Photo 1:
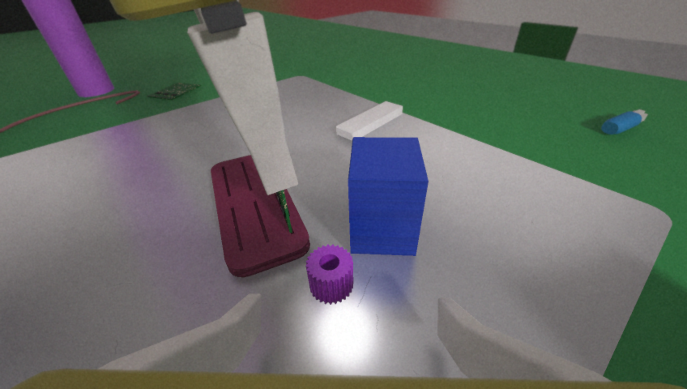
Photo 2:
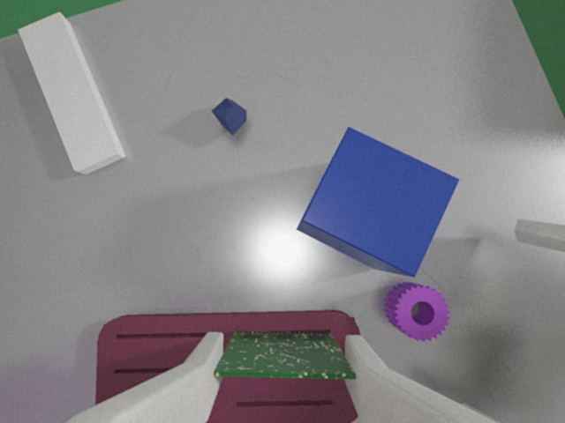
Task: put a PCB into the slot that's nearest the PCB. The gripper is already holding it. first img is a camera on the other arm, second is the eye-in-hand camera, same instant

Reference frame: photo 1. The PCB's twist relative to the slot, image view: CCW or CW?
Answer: CW
